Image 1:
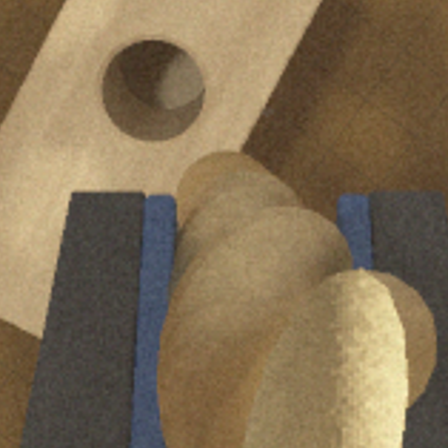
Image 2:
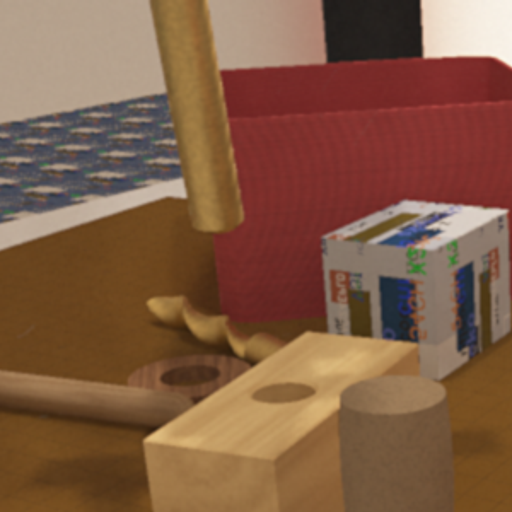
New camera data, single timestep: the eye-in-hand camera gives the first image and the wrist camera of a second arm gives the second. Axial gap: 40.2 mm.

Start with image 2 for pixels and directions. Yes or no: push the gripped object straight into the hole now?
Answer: No. Swing the gripped object's tail end 3 degrees right and 9 degrees away from the camera, pivoting on its leading end. Move the gripped object 11.4 mm right and 8.0 mm toward the camera. Then guide it straight in.

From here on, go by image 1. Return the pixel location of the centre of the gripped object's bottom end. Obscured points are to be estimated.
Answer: (225, 200)

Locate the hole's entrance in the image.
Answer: (152, 92)

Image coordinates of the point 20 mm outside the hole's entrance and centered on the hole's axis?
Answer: (142, 114)

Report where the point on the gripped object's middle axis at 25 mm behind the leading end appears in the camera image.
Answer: (231, 216)

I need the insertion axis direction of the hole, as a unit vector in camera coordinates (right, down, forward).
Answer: [0.00, -0.13, 0.99]

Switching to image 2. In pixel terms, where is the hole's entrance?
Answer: (283, 390)

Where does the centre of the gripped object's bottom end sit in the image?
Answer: (218, 225)

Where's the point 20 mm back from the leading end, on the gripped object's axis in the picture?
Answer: (204, 144)

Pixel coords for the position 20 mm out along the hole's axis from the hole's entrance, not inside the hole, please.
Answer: (275, 312)

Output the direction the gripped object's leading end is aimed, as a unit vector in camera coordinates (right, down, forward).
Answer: [0.06, 0.82, 0.57]

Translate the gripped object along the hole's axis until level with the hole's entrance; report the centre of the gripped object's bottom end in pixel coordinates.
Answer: (236, 383)

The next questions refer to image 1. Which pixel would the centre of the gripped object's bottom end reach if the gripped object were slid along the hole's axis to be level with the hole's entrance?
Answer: (231, 139)

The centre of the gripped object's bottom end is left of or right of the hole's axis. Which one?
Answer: right

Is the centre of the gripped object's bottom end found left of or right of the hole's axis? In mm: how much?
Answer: right, 11.9 mm

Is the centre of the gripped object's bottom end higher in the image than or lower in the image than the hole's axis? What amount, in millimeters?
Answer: lower, 7.2 mm
